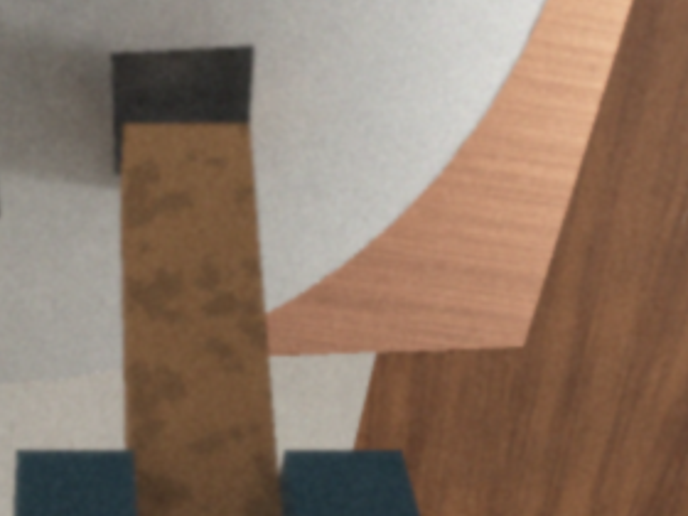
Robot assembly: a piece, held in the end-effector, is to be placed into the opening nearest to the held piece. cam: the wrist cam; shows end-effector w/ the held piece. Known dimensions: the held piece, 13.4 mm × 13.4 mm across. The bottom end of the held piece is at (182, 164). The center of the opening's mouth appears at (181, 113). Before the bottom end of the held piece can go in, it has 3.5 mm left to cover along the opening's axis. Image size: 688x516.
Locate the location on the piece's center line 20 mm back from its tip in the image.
(189, 318)

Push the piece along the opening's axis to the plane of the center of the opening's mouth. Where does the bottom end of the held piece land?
(180, 147)

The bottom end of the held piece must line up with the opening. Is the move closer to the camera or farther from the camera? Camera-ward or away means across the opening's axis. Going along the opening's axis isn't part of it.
closer

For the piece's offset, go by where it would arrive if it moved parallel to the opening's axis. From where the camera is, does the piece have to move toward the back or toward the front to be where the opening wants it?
front

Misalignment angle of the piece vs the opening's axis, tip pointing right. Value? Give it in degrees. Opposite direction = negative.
+3

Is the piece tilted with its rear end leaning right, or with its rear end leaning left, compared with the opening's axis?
left

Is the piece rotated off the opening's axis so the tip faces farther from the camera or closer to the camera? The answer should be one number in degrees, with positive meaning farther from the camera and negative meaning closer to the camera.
-18

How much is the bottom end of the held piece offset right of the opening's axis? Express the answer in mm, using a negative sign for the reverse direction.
-1

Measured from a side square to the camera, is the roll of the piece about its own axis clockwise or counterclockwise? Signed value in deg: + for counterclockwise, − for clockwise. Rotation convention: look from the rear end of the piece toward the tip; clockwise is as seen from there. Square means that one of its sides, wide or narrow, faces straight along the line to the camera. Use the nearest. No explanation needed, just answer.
-7
